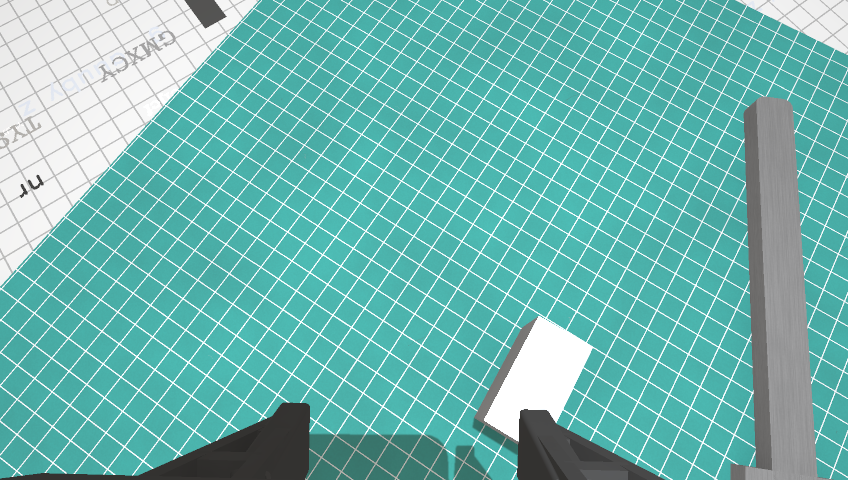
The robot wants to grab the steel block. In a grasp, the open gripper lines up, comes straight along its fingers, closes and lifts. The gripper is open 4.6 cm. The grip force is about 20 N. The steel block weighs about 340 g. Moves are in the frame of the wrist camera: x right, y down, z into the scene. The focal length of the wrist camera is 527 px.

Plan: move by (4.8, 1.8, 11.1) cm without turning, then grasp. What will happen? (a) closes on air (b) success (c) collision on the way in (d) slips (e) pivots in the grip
b

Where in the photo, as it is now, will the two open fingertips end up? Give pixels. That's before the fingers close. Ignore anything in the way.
(476, 382) and (582, 385)

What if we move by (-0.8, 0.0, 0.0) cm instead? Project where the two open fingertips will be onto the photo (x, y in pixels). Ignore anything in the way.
(274, 437) and (482, 443)

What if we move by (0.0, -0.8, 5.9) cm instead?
(348, 347) and (486, 351)
